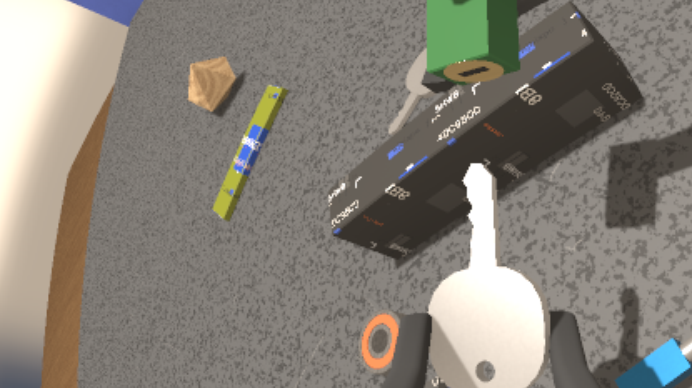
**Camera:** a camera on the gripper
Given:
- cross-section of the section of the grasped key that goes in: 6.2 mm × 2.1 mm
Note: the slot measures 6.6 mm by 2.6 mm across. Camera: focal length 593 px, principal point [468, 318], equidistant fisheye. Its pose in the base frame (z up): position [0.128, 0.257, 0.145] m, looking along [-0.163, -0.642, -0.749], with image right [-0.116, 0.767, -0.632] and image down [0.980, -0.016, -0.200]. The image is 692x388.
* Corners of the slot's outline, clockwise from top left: [456, 73], [483, 66], [490, 69], [464, 77]
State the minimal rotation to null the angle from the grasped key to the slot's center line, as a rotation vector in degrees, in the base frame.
[-1, 1, -3]
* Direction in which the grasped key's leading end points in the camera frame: [-0.05, -1.00, 0.01]
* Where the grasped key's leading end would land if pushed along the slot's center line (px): [475, 67]
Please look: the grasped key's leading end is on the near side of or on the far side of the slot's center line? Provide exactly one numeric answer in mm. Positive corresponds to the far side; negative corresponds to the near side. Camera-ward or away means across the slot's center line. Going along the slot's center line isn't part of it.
-2.1
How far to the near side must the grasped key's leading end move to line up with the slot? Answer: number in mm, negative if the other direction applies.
-2.1
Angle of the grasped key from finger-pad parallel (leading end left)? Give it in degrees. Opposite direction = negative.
1.9
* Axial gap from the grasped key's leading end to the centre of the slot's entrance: 20.2 mm
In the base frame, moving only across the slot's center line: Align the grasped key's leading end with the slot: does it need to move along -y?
Yes
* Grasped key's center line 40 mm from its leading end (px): [489, 374]
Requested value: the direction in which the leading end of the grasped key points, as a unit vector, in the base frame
[-0.97, -0.03, 0.22]
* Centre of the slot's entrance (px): [473, 71]
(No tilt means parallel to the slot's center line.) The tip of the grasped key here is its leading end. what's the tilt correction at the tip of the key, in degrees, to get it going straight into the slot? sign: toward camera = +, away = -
+2.7°
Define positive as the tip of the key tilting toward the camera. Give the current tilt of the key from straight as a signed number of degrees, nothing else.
-2.7
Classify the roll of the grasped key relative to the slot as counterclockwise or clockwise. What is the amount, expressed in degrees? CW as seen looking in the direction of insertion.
Clockwise, 9.2°
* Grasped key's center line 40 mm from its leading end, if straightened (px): [482, 374]
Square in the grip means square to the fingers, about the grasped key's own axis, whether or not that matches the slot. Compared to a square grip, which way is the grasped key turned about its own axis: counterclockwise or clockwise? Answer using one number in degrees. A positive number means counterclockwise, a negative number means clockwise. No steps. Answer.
26.1
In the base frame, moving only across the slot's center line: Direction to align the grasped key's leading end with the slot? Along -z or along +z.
-z
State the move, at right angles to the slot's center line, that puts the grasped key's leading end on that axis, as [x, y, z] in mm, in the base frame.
[-0.4, -1.6, -1.3]
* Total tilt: 3.3°
